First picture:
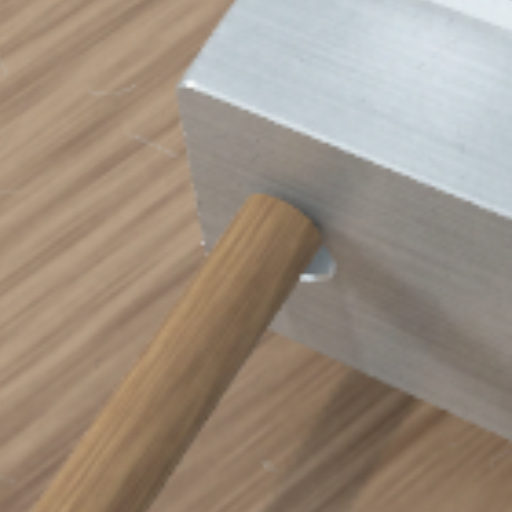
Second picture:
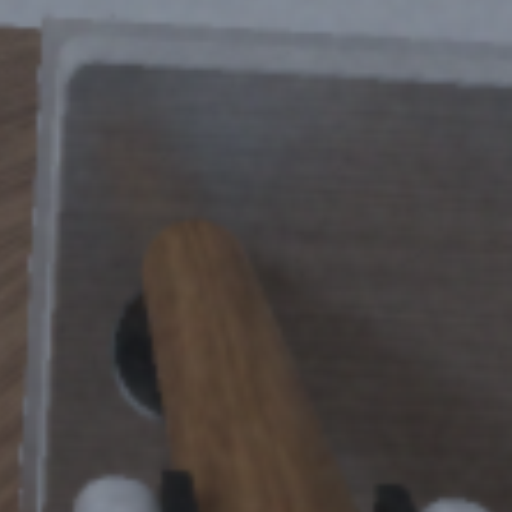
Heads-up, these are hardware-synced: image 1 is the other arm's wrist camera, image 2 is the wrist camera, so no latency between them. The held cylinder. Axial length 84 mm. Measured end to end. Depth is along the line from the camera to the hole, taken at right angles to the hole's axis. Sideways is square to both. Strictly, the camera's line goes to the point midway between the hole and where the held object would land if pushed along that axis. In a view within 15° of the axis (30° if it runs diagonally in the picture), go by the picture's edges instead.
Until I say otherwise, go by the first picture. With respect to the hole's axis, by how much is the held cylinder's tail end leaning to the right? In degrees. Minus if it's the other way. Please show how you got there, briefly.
Tip at [283, 223]
30 mm back along its center line: [170, 391]
If it were straight, that would be at [177, 394]
The difference has a component of 7.6 px to the left
At about 7.47 px/mm, that's 7.6 / 7.47 = 1.0 mm
Its tail end leans asin(1.0 / 30) = 2° that way, so its tip points to the right
=> -2
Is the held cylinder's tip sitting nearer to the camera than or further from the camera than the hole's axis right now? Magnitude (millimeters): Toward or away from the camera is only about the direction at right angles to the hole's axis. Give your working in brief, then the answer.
The first picture: tip at [283, 223], hole at [283, 245]
The second picture: tip at [196, 275], hole at [182, 351]
Let g be the gap along the axis, d the offset away from the first picture's camera, and s the offset to the right in the first picture
s ≈ -1.7 mm
In the first picture it looks -2.7 mm out along the axis: 0.9 g + 0.43 d = -2.7
In the second picture it looks 4.3 mm across the axis (right is positive): -0.64 d + 0.77 s = 4.3
Solving: g = 1.2 mm, d = -8.8 mm
=> Nearer, 8.8 mm
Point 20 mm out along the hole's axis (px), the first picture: [216, 354]
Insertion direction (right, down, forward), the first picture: [0.50, -0.77, 0.40]
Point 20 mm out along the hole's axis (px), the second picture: [203, 411]
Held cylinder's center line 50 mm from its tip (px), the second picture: [242, 430]
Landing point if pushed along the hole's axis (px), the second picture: [195, 272]
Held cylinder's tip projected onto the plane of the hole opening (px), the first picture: [287, 216]
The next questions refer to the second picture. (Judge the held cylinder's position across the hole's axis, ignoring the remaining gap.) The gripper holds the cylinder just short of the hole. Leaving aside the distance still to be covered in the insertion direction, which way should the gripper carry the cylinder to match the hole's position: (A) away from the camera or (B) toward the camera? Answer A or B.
A
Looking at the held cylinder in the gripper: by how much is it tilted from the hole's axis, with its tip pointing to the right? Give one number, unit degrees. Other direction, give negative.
2
